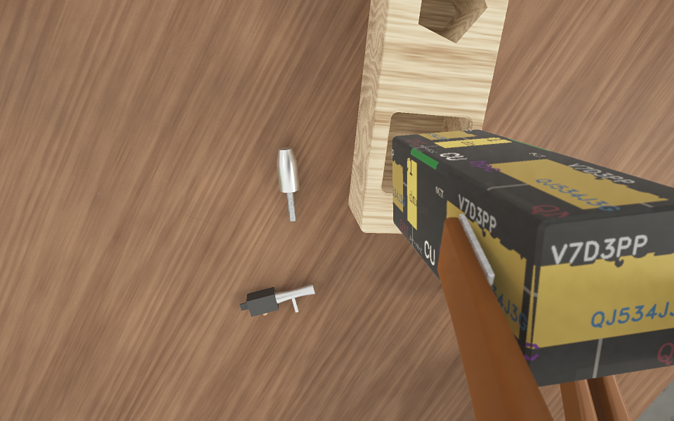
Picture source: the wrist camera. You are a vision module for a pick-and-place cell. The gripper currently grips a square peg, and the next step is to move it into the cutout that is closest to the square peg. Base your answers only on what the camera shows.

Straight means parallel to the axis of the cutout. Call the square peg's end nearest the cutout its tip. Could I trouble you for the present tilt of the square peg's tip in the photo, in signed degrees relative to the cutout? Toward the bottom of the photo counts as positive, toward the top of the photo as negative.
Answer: +2°
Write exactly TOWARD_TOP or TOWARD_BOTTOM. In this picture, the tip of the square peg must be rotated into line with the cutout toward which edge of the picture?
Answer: TOWARD_TOP
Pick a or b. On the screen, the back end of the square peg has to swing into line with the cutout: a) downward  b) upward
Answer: a
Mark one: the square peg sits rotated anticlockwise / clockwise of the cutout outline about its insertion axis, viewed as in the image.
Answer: anticlockwise
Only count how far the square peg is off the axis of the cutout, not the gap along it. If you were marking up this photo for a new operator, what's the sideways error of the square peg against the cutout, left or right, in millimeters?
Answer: Left, 7.2 mm
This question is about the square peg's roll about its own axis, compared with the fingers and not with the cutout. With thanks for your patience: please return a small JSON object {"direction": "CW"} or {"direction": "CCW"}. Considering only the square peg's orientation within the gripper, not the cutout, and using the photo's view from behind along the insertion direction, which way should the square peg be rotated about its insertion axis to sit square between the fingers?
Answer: {"direction": "CW"}
